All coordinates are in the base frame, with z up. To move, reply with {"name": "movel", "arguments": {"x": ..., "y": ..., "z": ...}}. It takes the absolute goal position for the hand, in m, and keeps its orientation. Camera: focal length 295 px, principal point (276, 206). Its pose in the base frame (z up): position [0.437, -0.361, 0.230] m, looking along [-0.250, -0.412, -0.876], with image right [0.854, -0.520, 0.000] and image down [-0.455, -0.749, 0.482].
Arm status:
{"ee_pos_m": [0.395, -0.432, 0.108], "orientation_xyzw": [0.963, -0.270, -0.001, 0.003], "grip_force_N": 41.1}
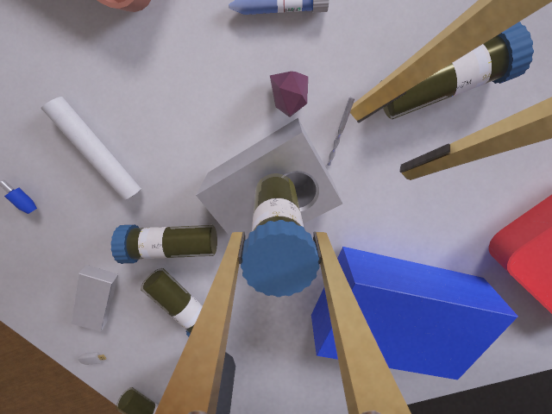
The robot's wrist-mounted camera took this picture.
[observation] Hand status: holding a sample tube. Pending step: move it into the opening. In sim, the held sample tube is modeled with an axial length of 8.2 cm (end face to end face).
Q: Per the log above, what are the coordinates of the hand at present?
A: [0.395, -0.432, 0.108]
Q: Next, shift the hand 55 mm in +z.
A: {"name": "movel", "arguments": {"x": 0.395, "y": -0.432, "z": 0.163}}
